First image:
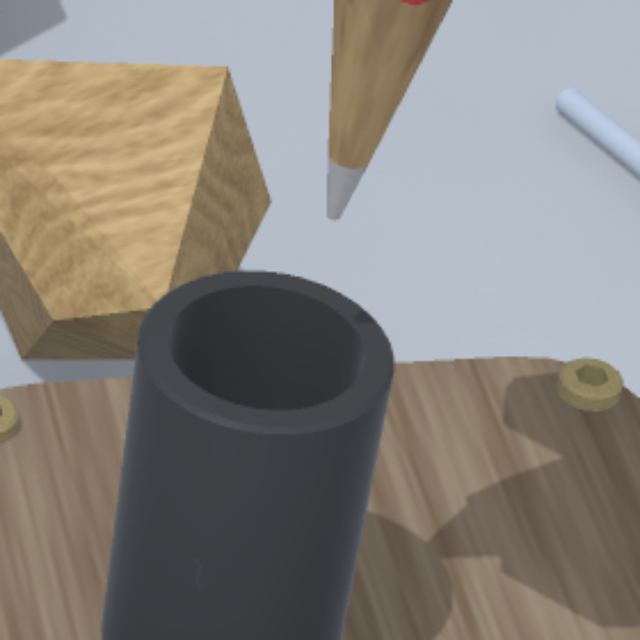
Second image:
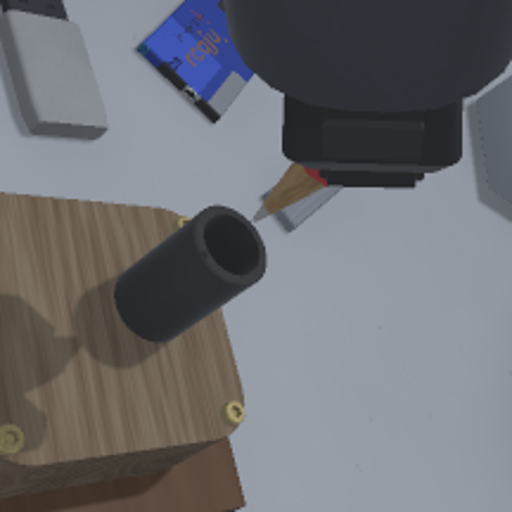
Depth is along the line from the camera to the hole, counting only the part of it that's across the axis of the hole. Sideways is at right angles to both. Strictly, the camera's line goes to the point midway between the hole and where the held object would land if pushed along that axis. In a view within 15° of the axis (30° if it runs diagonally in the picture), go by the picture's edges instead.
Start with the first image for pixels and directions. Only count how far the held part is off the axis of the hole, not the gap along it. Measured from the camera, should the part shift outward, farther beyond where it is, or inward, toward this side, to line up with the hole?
Inward

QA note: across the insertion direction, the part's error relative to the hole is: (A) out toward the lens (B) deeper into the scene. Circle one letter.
B

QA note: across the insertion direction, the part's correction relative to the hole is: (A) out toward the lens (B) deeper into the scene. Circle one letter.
A

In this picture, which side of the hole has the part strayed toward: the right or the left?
It has strayed toward the right.

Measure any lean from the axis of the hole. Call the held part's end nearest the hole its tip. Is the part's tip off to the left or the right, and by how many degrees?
The left, 4°

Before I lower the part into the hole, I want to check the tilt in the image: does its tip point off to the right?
No

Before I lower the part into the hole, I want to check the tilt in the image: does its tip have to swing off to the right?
Yes
